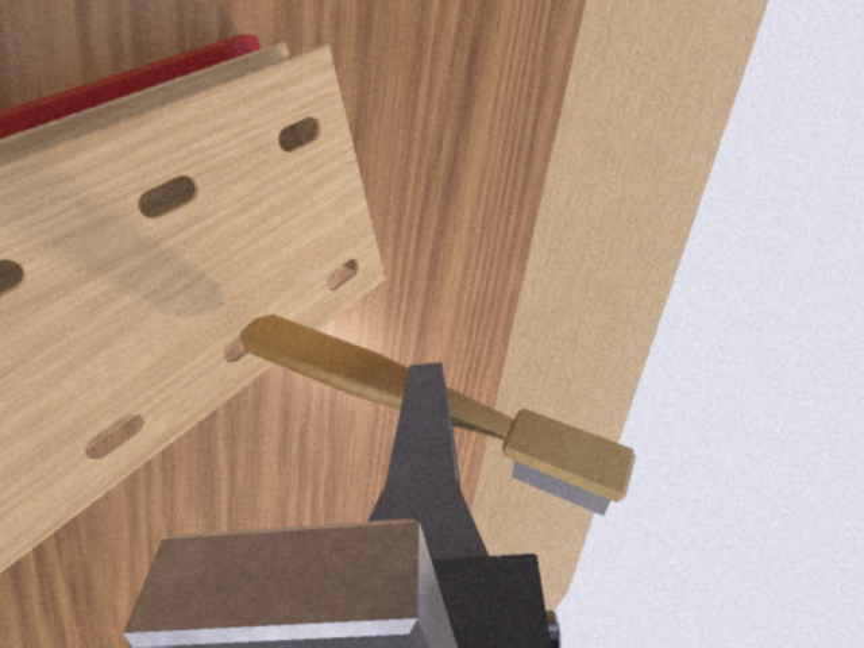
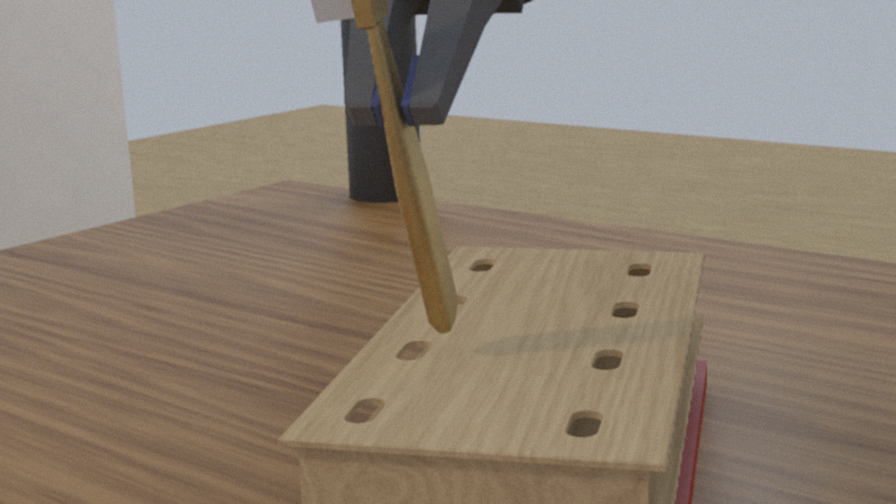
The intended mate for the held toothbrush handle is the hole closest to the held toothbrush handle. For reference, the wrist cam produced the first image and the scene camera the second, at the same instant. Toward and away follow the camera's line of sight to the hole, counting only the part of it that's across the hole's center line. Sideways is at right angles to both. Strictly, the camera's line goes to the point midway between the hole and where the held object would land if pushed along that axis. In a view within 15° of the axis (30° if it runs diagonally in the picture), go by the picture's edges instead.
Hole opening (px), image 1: [245, 344]
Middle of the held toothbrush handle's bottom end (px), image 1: [250, 328]
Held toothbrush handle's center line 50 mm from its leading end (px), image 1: [411, 391]
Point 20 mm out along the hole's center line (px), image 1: [286, 371]
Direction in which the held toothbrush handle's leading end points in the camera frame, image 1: [-0.89, -0.30, 0.34]
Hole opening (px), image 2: [413, 350]
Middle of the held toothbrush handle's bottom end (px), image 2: [446, 325]
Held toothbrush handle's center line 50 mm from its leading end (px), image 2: [400, 130]
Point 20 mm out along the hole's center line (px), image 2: [410, 270]
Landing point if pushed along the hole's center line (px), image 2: [447, 353]
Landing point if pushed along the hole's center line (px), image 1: [235, 320]

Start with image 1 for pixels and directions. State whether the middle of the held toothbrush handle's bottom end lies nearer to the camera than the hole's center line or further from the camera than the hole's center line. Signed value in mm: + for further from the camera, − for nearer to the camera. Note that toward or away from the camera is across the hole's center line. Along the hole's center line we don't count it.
-7.6

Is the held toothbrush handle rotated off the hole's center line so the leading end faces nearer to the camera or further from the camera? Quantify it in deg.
Nearer, 12 deg

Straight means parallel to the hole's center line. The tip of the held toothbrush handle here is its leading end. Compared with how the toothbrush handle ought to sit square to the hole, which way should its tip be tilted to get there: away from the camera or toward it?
Away from the camera

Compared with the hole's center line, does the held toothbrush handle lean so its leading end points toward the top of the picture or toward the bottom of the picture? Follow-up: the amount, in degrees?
Down, 9 deg

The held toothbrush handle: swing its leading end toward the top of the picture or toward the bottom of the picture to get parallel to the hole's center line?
Up
